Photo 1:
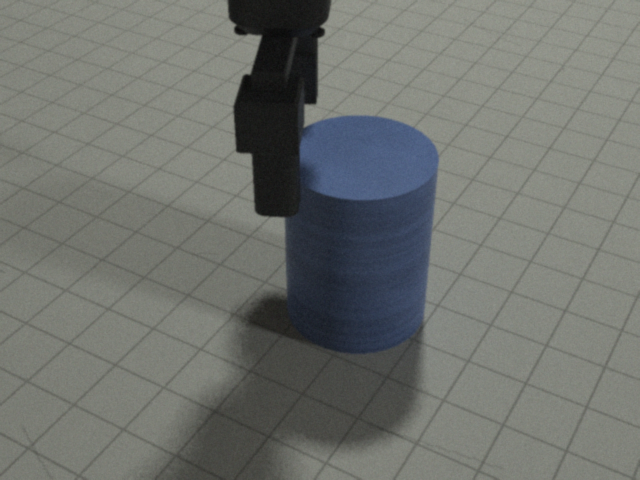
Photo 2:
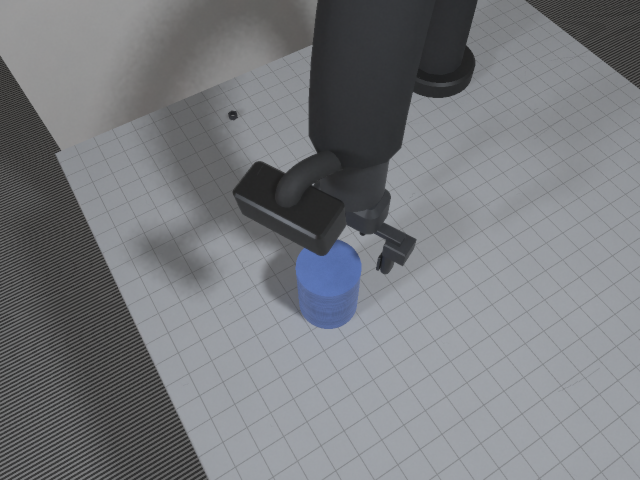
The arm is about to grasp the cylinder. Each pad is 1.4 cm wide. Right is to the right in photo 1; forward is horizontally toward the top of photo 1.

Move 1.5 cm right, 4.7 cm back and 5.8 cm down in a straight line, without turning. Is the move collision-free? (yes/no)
no
